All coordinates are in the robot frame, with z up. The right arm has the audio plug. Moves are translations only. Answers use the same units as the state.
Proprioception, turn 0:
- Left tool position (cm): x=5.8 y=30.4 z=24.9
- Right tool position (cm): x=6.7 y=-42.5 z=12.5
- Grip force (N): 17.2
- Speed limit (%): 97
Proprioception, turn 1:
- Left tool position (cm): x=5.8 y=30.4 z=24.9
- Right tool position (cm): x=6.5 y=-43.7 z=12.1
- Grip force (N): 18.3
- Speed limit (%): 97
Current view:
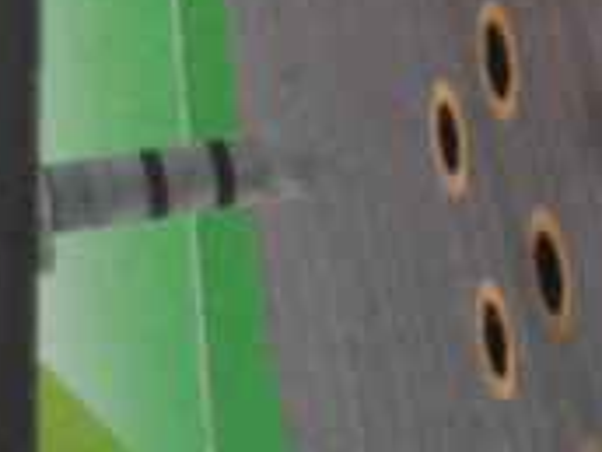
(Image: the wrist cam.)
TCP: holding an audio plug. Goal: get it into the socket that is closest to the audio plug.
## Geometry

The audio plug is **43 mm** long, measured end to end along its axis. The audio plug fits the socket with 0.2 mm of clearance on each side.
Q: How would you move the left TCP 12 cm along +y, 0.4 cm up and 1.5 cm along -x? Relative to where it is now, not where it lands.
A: x=-1.5 y=12.0 z=0.4

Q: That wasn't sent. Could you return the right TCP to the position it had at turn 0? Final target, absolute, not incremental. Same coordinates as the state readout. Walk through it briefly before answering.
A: Now at x=6.5 y=-43.7 z=12.1
Move by x=0.2 y=1.2 z=0.4
x: 6.5 + 0.2 = 6.7
y: -43.7 + 1.2 = -42.5
z: 12.1 + 0.4 = 12.5
=> x=6.7 y=-42.5 z=12.5
